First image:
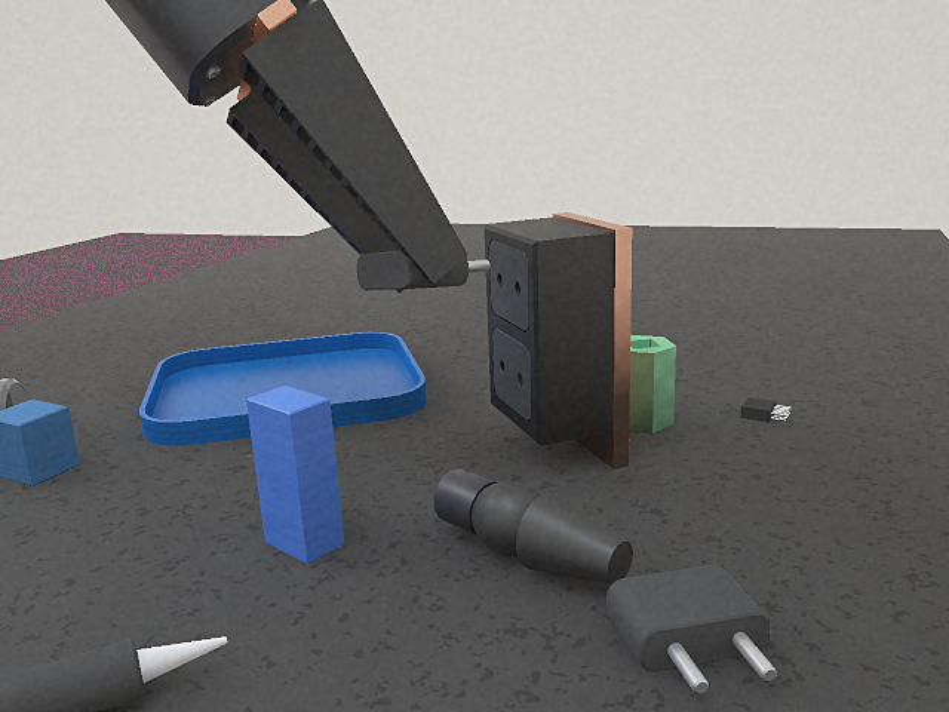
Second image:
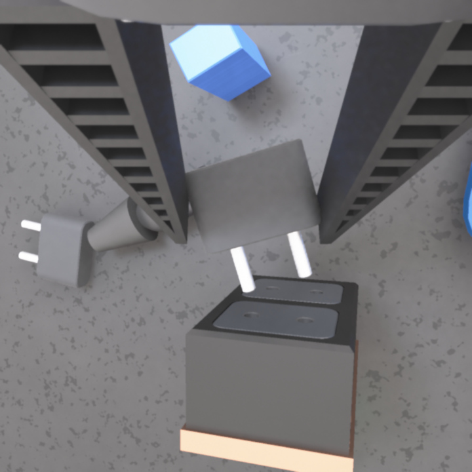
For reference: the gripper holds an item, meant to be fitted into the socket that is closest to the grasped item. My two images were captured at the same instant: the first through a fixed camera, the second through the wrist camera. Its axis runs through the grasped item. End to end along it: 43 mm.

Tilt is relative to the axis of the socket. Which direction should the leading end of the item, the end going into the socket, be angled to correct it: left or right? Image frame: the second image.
left
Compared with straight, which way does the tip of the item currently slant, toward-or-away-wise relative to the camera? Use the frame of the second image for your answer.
Away from the camera
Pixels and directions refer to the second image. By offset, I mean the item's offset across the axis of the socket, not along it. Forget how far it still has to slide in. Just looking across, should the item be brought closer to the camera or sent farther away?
farther away
